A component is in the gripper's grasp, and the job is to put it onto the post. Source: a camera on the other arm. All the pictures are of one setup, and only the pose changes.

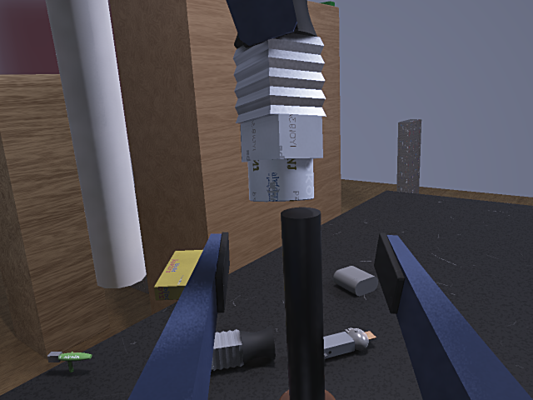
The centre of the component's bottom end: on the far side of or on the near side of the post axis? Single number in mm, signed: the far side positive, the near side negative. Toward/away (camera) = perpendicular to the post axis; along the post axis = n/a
0

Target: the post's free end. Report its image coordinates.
[300, 212]

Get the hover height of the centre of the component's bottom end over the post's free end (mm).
4 mm

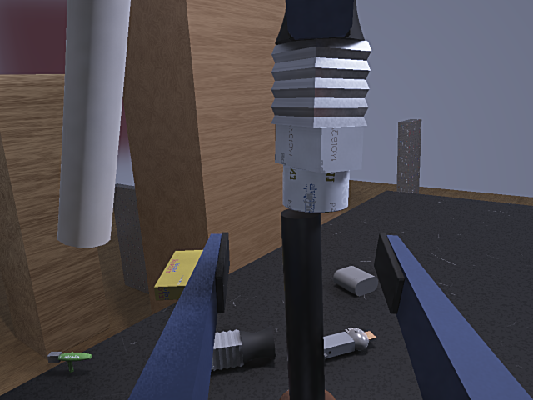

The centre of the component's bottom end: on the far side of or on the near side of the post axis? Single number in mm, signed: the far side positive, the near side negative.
0

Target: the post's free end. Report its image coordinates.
[300, 212]

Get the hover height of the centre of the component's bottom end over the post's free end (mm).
2 mm
